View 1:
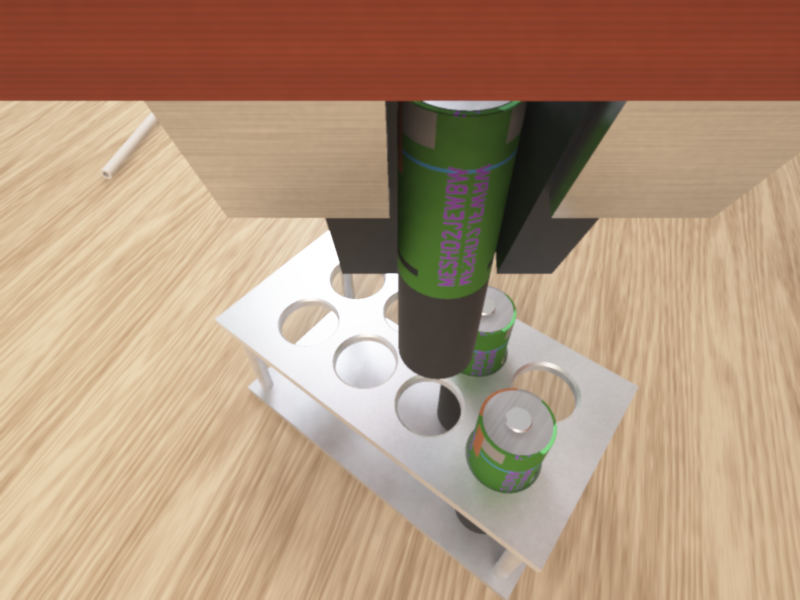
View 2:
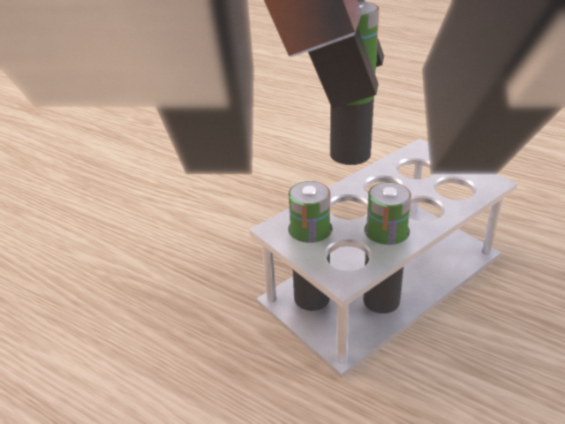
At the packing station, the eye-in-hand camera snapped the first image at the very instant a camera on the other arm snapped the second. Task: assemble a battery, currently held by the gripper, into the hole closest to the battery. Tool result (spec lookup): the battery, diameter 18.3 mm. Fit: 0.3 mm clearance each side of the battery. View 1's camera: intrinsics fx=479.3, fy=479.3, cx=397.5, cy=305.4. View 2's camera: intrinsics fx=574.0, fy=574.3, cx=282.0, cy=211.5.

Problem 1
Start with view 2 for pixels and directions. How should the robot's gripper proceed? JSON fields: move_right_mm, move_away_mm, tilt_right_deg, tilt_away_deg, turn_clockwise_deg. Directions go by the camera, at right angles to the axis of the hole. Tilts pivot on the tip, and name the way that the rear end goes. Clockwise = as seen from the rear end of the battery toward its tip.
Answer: {"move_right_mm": -0.2, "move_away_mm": 0.0, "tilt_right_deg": 0, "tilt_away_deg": 0, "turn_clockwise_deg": 0}
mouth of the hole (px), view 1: (429, 404)
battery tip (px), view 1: (435, 347)
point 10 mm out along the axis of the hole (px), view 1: (431, 386)
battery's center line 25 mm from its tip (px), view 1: (442, 277)
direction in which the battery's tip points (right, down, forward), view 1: [0.00, 0.63, 0.77]
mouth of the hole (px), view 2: (348, 206)
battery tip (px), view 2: (350, 155)
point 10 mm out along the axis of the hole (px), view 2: (349, 189)
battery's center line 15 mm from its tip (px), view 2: (351, 125)
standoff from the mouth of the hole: 29 mm
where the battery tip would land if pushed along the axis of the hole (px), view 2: (349, 206)
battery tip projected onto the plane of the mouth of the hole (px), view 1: (429, 403)
